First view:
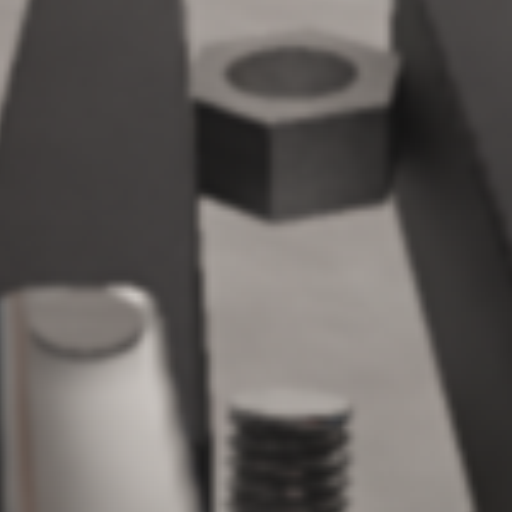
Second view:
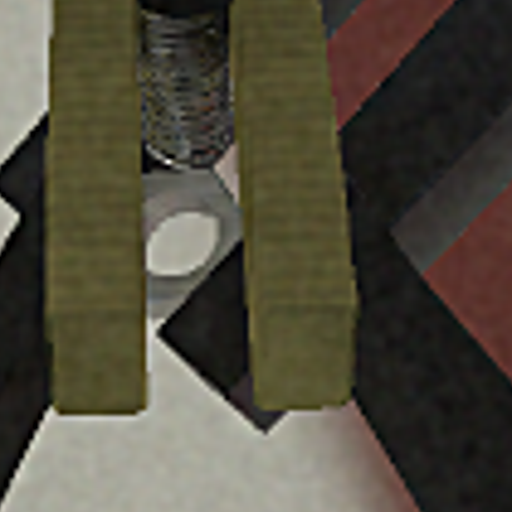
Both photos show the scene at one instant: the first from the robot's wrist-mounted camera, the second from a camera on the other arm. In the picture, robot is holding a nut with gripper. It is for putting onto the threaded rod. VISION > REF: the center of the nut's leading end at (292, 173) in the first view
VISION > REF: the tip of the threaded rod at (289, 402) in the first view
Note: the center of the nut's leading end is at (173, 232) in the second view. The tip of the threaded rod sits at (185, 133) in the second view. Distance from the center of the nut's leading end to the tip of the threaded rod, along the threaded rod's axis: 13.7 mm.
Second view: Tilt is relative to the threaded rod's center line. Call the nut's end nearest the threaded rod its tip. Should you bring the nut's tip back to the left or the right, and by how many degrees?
The right, 11.4°

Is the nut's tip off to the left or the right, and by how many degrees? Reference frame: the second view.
The left, 11.4°

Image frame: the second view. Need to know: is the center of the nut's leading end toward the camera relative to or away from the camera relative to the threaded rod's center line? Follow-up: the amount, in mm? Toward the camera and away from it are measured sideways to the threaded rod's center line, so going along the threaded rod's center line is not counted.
toward, 1.0 mm

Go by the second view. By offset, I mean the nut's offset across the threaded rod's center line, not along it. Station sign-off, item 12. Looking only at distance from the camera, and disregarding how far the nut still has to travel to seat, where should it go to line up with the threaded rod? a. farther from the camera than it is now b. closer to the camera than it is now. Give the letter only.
a

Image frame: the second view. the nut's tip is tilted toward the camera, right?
yes

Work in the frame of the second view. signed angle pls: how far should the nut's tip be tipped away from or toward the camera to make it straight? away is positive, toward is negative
+17.0°
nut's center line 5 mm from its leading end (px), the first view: (291, 99)
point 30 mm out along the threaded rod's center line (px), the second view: (187, 317)
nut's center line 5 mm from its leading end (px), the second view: (184, 248)
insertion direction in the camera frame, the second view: [-0.04, -0.65, -0.76]
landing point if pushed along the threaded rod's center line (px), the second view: (171, 142)
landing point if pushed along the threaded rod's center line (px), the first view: (286, 397)
